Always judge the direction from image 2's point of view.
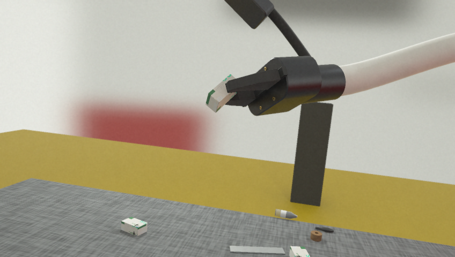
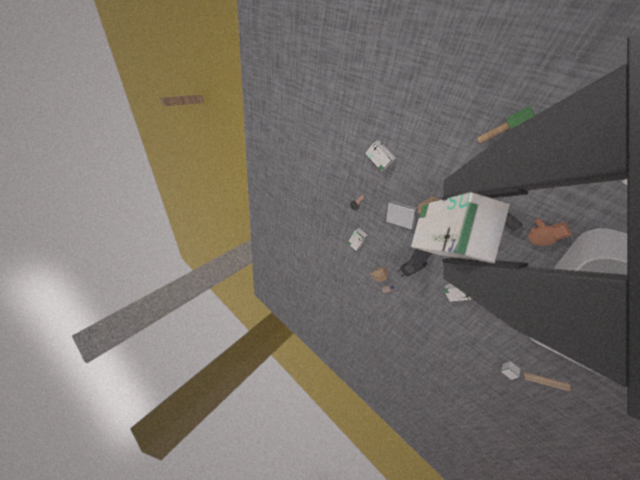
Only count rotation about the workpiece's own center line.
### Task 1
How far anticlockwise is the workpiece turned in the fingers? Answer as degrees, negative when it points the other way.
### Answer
-15.3
